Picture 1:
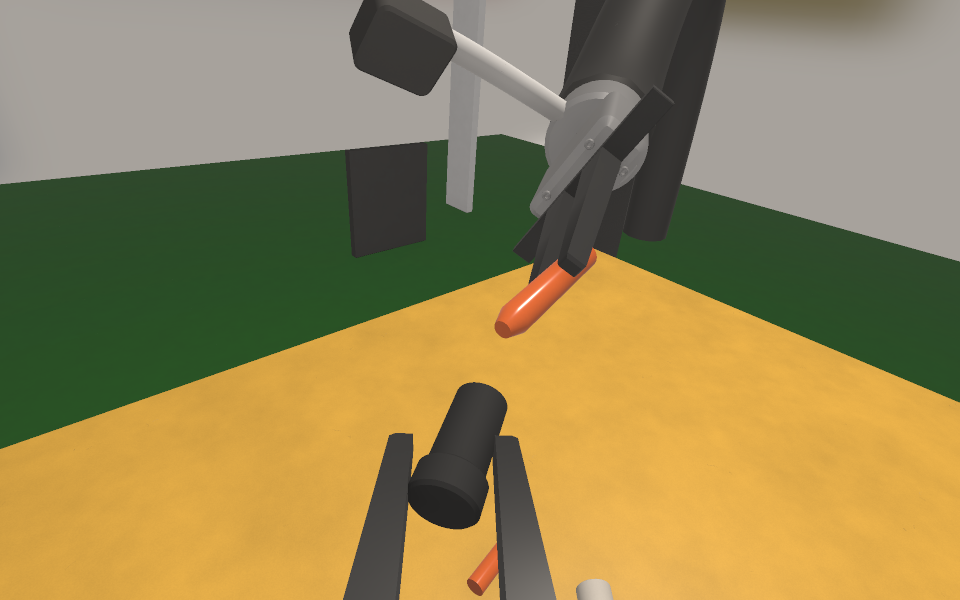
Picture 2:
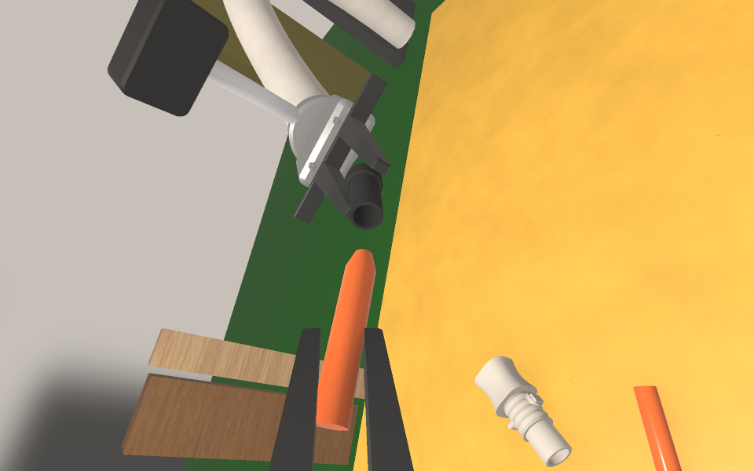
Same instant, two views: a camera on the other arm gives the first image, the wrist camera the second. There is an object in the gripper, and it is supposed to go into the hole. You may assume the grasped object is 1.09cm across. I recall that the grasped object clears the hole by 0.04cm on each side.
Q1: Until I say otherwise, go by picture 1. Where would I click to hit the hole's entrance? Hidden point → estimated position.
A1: [481, 402]

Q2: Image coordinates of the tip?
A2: [502, 329]

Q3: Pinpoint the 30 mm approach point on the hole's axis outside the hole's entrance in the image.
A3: [507, 334]

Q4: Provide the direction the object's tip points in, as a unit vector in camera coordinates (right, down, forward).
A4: [-0.59, 0.47, -0.66]

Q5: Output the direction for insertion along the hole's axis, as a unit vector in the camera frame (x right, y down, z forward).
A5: [-0.28, 0.56, -0.78]

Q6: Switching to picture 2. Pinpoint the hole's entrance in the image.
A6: [366, 216]

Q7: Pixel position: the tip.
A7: [363, 253]

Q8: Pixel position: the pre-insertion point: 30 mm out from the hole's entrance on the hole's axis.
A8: [370, 264]

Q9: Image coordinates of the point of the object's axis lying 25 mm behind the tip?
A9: [350, 318]

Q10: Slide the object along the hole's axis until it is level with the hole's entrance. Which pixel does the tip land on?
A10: [361, 210]

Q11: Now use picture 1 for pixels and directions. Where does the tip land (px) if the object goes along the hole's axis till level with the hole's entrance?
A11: [477, 391]

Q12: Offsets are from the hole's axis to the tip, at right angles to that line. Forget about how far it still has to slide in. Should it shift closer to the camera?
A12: No

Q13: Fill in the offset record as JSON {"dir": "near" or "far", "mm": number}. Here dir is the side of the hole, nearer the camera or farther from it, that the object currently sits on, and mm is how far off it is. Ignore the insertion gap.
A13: {"dir": "near", "mm": 3}

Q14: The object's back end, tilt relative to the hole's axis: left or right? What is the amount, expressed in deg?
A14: 19° right

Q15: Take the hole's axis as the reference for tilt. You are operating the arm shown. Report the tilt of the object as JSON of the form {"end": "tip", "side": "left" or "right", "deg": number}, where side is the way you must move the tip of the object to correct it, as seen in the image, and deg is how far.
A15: {"end": "tip", "side": "right", "deg": 19}

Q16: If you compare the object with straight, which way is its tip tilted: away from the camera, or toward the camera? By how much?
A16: Away from the camera, 5 degrees
